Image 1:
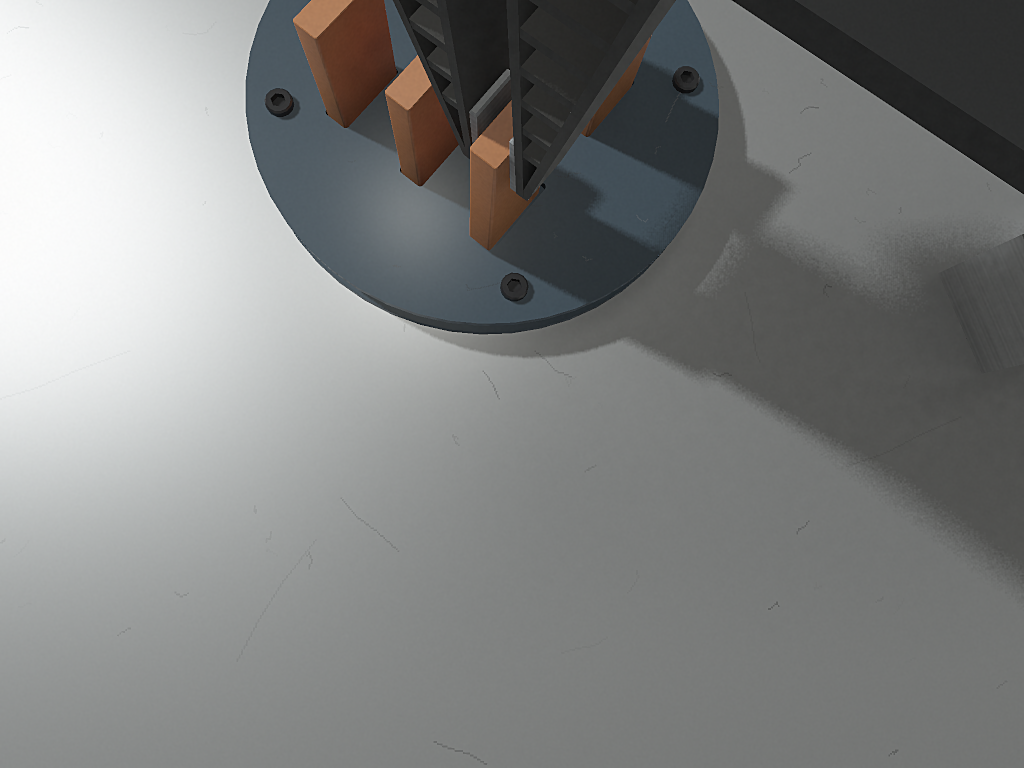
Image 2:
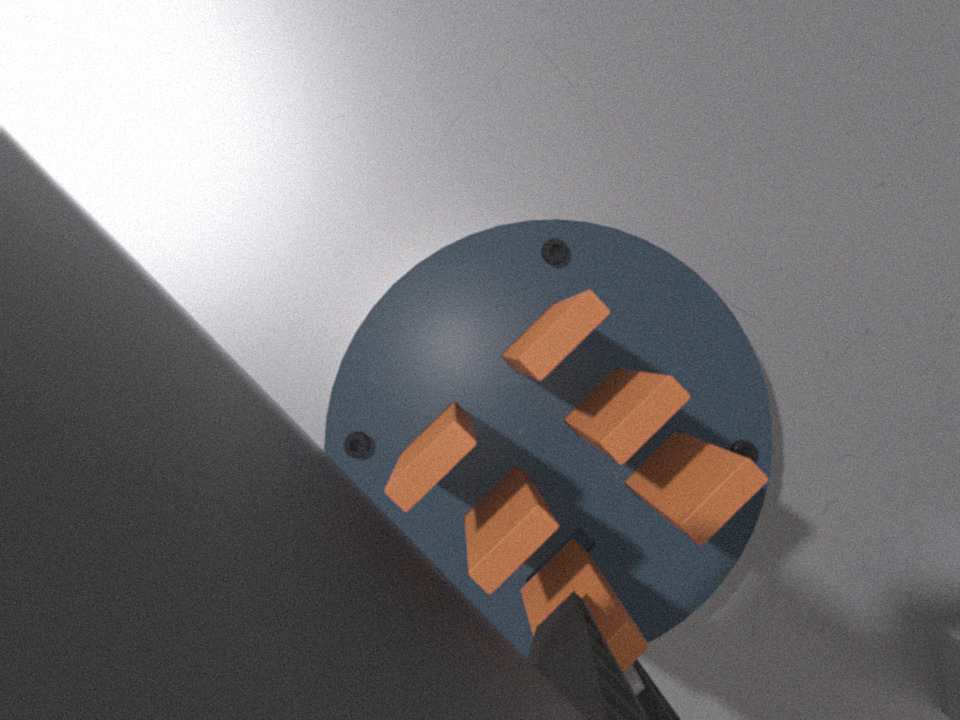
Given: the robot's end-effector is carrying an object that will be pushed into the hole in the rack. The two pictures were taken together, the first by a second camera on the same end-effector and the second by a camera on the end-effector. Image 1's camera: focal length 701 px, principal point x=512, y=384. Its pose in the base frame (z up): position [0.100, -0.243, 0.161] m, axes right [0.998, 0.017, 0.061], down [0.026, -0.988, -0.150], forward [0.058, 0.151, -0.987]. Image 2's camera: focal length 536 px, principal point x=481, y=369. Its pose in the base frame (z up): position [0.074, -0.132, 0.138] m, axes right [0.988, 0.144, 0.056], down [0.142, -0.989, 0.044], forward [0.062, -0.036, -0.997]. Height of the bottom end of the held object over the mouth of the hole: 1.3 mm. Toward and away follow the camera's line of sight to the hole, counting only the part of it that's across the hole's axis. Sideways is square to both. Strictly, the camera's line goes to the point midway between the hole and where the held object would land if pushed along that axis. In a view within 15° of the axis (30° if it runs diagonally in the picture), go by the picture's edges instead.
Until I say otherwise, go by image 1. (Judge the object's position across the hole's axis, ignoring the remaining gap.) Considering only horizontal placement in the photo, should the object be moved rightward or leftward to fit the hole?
It should be moved rightward.
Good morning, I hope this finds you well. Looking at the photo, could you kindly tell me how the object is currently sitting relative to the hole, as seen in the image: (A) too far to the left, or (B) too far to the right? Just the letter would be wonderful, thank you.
A
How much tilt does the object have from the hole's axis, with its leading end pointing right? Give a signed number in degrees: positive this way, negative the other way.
0
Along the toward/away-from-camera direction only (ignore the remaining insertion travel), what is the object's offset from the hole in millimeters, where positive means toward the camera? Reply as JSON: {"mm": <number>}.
{"mm": 2.2}
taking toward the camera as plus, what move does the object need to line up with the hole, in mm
-2.2 mm
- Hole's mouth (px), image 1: x=510, y=207
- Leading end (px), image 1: x=504, y=213
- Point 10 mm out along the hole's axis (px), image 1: x=513, y=188
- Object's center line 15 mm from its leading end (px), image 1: x=508, y=184
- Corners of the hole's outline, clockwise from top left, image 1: x=525, y=168, x=547, y=186, x=496, y=247, x=473, y=229
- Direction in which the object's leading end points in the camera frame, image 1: [-0.06, 0.15, 0.99]
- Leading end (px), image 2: x=554, y=572
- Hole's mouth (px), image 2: x=560, y=562
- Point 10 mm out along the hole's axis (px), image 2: x=569, y=580
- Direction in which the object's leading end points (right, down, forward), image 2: [-0.06, -0.04, 1.00]
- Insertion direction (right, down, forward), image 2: [-0.06, -0.04, 1.00]
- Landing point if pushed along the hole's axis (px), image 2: x=553, y=569
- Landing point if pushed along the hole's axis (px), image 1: x=504, y=215
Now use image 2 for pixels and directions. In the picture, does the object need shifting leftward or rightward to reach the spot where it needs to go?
It needs shifting rightward.
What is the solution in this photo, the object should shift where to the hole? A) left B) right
B
